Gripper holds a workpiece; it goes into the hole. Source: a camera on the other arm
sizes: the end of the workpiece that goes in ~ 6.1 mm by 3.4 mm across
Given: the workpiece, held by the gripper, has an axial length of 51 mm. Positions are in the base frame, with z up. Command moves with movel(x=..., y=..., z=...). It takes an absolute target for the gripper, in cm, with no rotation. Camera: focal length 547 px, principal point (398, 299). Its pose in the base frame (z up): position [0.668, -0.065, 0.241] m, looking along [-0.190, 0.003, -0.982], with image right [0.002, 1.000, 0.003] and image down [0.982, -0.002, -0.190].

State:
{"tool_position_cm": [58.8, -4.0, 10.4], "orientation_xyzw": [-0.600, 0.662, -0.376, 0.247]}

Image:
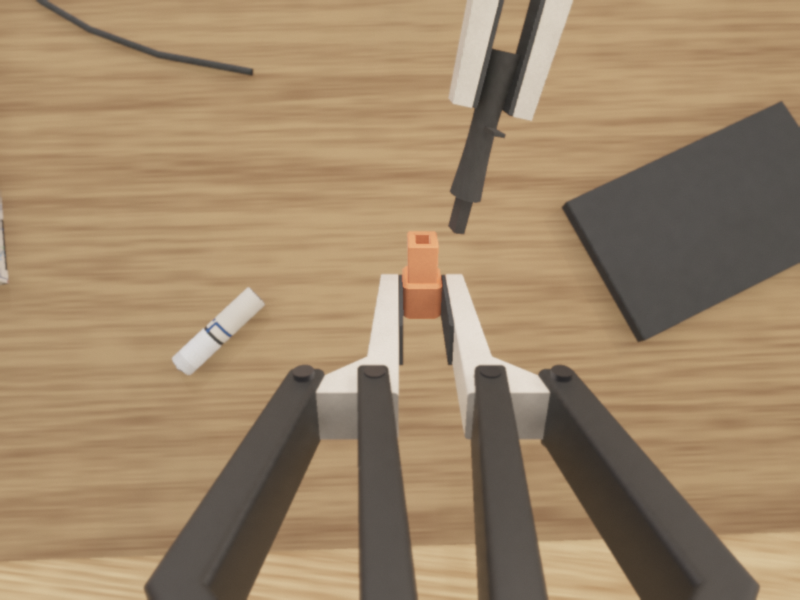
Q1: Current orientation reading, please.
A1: [-0.600, 0.662, -0.376, 0.247]

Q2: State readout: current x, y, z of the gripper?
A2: [58.8, -4.0, 10.4]

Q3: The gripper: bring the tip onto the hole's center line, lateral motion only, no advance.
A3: movel(x=59.1, y=-5.0, z=10.8)
